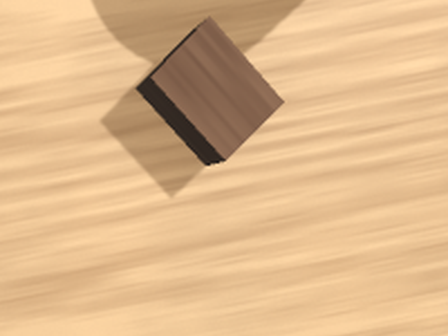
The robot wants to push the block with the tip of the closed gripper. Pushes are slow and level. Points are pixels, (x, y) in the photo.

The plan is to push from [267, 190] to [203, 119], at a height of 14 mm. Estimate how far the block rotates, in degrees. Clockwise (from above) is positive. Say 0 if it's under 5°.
32
